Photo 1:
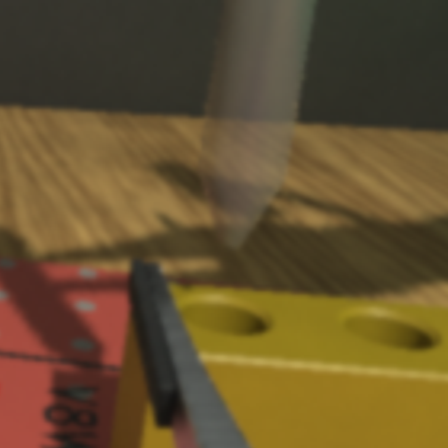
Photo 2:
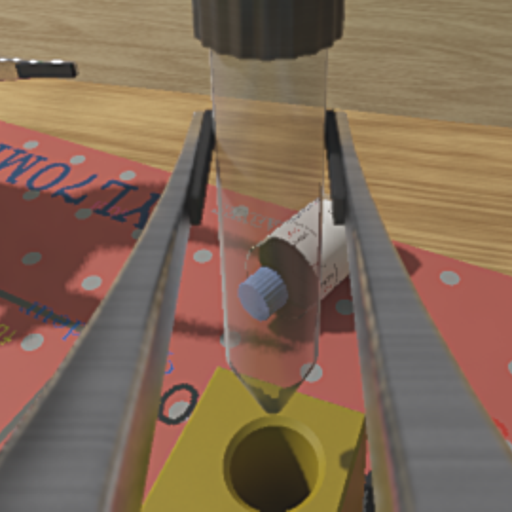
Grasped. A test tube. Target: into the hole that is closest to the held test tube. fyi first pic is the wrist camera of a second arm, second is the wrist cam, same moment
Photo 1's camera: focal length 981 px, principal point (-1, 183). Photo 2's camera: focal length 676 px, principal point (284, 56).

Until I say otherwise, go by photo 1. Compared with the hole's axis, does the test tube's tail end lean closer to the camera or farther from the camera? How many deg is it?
1° farther
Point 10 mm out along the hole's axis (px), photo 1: (229, 279)
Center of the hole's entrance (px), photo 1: (223, 313)
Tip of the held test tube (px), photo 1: (229, 244)
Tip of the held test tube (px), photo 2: (272, 404)
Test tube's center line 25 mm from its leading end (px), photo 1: (244, 152)
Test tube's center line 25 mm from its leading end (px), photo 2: (272, 332)
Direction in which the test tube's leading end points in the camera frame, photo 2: [0.00, 0.90, 0.44]
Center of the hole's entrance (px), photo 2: (274, 462)
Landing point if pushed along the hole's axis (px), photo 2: (274, 456)
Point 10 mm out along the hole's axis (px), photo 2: (273, 437)
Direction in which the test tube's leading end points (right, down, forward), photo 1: [-0.08, 0.96, 0.28]
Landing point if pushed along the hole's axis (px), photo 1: (218, 314)
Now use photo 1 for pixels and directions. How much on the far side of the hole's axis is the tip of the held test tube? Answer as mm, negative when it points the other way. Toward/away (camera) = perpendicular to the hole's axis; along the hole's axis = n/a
-1
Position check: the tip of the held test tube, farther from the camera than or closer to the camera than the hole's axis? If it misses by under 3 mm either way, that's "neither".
neither
